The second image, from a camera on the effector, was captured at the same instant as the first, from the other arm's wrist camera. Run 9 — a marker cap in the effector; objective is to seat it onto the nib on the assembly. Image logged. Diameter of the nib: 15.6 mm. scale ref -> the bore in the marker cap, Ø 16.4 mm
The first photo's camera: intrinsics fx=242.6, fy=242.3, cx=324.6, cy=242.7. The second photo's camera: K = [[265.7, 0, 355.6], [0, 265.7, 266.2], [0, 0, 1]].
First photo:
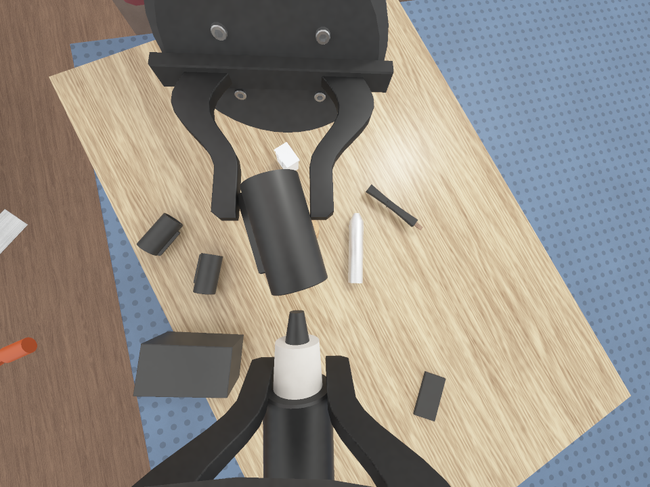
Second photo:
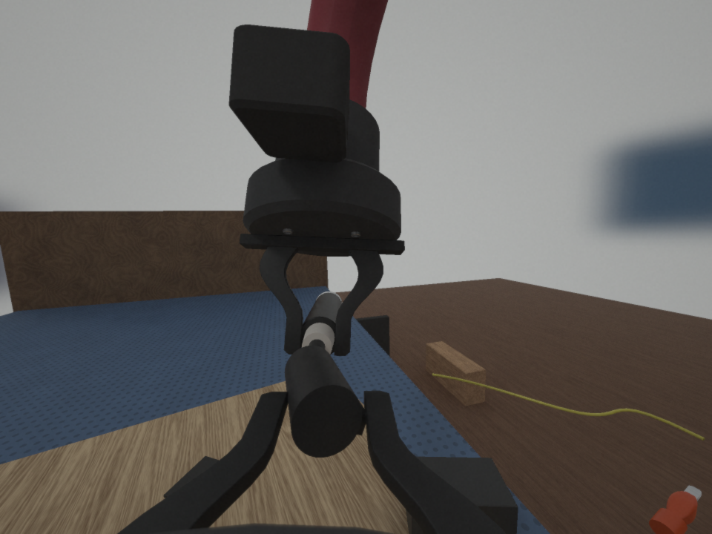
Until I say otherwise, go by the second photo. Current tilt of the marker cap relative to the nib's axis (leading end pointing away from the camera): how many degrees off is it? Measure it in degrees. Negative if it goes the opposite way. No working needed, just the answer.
+6.9
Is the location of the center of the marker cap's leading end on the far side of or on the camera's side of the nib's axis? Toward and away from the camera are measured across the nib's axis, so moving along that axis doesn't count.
Far side
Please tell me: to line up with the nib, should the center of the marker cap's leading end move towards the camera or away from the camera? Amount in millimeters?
Towards, 2.8 mm
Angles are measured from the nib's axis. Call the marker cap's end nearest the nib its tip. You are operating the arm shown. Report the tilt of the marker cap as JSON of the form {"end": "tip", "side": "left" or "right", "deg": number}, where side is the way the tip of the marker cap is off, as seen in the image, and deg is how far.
{"end": "tip", "side": "left", "deg": 13.7}
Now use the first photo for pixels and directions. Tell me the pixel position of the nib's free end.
(296, 311)
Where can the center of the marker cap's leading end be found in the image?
(300, 285)
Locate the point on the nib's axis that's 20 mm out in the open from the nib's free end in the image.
(295, 249)
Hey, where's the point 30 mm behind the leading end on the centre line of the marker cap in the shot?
(275, 199)
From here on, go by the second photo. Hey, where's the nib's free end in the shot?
(314, 355)
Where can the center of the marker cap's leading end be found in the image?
(309, 369)
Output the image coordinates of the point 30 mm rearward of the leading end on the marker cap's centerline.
(323, 408)
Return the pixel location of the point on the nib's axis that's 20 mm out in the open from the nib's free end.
(308, 377)
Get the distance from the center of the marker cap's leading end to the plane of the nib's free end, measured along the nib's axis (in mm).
8.0 mm
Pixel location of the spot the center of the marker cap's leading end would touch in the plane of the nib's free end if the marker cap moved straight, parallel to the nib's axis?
(312, 361)
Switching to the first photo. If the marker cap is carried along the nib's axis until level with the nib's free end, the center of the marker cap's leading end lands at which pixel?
(300, 309)
